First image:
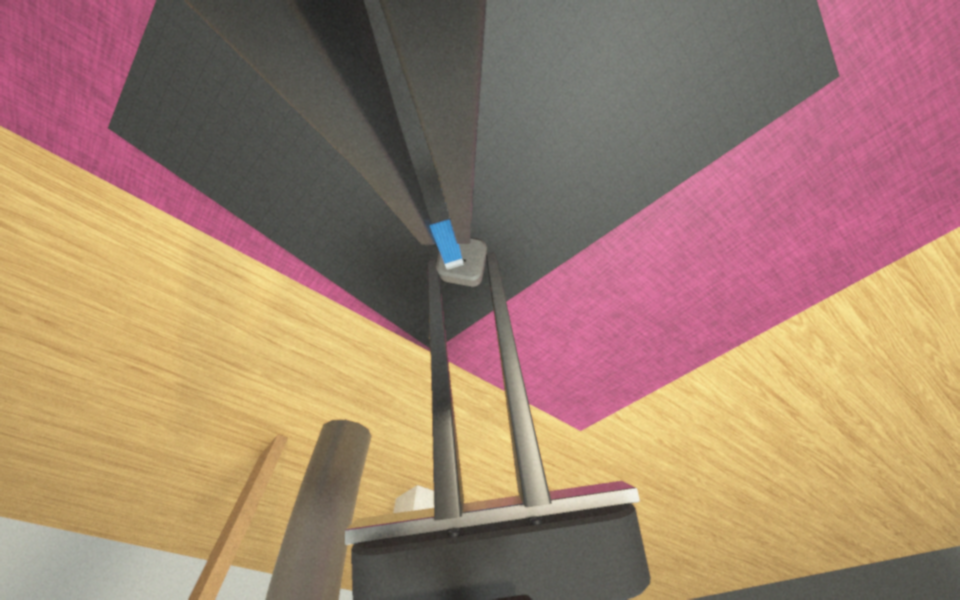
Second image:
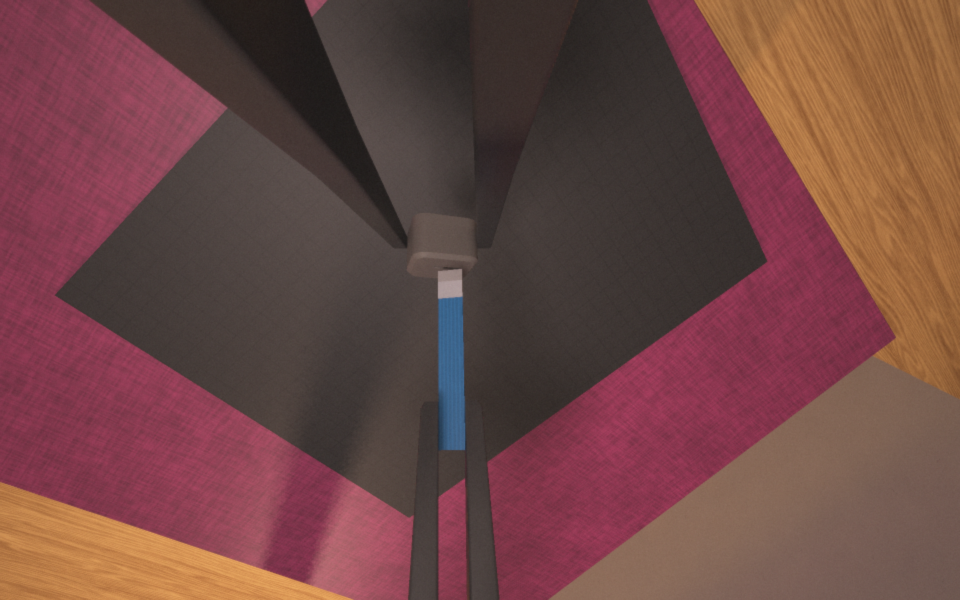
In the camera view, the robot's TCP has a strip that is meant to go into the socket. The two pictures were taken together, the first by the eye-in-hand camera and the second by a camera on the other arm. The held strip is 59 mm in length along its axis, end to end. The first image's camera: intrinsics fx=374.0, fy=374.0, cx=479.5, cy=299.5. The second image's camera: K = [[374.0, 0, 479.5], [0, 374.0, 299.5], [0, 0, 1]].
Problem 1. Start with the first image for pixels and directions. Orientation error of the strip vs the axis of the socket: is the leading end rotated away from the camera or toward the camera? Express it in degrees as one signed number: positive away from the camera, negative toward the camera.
0
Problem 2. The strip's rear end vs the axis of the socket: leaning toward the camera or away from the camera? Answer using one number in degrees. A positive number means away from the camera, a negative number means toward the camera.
0
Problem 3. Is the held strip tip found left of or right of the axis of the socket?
Left
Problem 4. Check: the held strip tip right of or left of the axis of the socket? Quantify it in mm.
Left, 2 mm
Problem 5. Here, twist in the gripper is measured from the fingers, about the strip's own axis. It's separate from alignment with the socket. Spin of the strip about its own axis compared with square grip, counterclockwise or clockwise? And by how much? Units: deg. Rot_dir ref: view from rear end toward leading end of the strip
Counterclockwise, 17 degrees
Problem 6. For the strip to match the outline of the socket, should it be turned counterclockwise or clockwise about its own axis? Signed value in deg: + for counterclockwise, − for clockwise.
-29
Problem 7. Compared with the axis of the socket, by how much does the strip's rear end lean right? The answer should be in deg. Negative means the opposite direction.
0
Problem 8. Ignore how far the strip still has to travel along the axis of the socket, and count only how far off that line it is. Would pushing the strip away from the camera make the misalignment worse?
No
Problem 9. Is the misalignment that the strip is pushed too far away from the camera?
No
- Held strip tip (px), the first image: (455, 266)
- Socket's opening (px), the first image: (456, 258)
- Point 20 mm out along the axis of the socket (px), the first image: (453, 246)
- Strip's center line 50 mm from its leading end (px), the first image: (444, 230)
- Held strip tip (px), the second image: (450, 270)
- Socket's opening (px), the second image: (447, 268)
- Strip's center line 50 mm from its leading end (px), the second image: (451, 420)
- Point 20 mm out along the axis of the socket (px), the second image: (448, 321)
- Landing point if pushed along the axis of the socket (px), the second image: (450, 263)
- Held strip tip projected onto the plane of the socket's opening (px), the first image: (455, 268)
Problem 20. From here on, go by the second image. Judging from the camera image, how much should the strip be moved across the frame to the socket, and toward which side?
1 mm toward the left
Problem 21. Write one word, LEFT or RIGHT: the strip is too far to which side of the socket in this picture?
RIGHT
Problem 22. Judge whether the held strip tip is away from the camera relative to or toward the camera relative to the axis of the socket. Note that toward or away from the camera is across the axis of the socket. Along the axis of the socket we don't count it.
Toward
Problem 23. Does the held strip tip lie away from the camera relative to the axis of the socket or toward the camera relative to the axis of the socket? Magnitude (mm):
Toward, 5 mm
